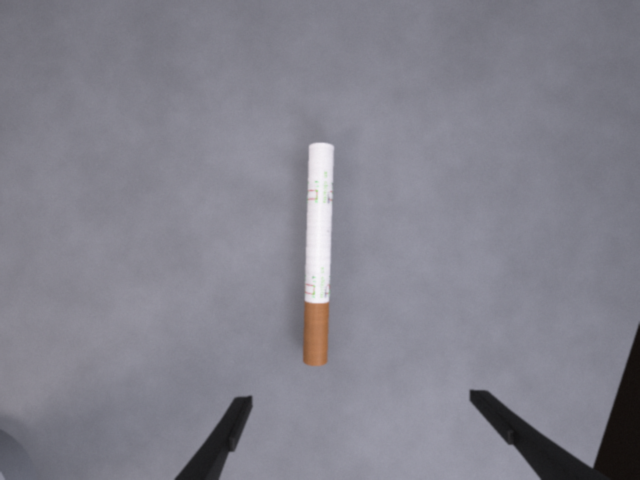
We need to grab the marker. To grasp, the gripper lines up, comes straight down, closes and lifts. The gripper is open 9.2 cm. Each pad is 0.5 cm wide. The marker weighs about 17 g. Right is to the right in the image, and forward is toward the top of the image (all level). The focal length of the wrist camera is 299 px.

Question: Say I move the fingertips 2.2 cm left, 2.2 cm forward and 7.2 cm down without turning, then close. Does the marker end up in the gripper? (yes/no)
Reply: yes

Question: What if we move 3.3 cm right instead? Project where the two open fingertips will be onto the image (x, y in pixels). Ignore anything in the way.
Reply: (329, 401) and (546, 395)

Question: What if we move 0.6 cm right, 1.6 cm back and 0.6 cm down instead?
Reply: (270, 428) and (475, 423)
